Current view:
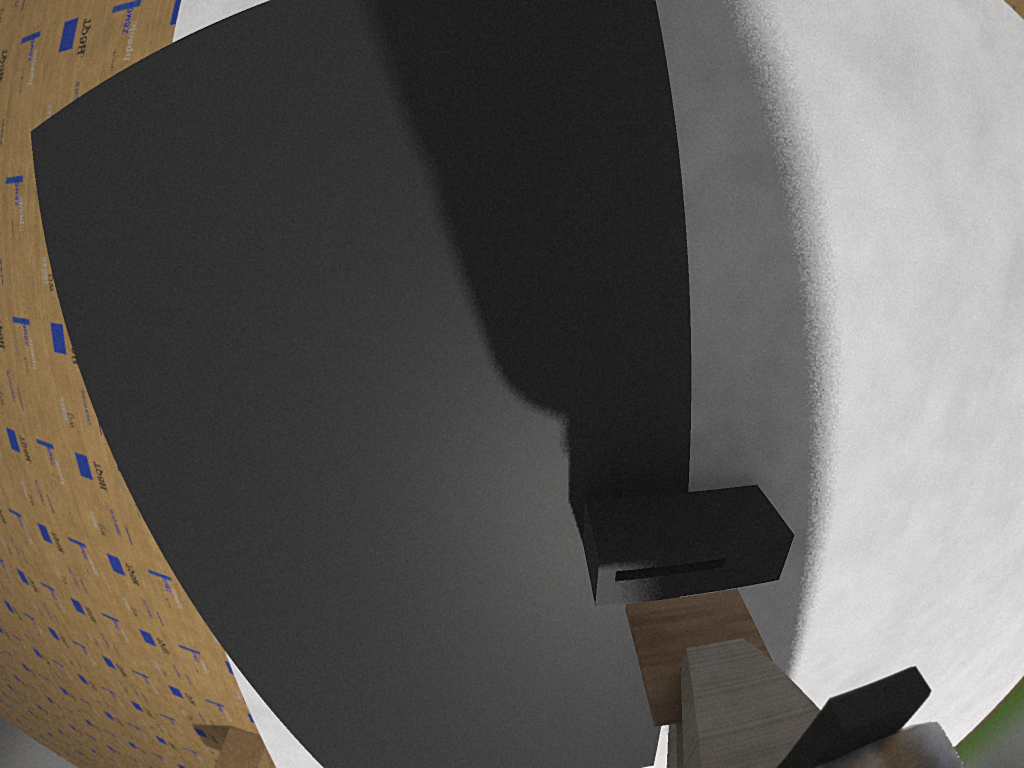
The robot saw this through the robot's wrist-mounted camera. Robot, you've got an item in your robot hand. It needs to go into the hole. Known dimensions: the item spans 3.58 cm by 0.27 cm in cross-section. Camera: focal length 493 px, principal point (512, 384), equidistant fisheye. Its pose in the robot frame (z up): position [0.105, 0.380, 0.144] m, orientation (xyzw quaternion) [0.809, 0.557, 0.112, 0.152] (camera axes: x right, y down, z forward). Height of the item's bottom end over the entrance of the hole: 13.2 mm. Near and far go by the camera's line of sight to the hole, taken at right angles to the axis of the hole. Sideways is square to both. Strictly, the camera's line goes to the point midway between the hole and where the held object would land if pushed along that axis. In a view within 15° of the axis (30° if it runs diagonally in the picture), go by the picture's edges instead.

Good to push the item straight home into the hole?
Yes. It's lined up and straight, so slide it straight in.

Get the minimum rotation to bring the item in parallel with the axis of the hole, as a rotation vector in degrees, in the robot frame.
[0, 0, 0]

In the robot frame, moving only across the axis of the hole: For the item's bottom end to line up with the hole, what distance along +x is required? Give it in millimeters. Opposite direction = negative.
0.0

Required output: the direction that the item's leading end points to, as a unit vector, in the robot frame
[0.00, 0.00, -1.00]

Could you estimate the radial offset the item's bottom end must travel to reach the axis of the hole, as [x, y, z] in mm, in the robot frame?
[0.0, 0.1, 0.0]

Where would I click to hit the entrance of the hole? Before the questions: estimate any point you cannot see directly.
(672, 570)

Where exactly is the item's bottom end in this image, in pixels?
(682, 599)

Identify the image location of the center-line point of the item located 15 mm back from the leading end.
(696, 636)

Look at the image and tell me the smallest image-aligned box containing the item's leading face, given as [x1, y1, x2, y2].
[625, 588, 736, 609]

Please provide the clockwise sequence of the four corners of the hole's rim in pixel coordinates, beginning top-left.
(616, 571), (725, 558), (723, 567), (615, 581)

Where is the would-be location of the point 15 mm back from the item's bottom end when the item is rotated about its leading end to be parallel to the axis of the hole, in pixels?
(696, 636)

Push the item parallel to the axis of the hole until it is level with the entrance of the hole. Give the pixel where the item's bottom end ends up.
(671, 570)

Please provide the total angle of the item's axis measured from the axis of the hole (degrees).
0°
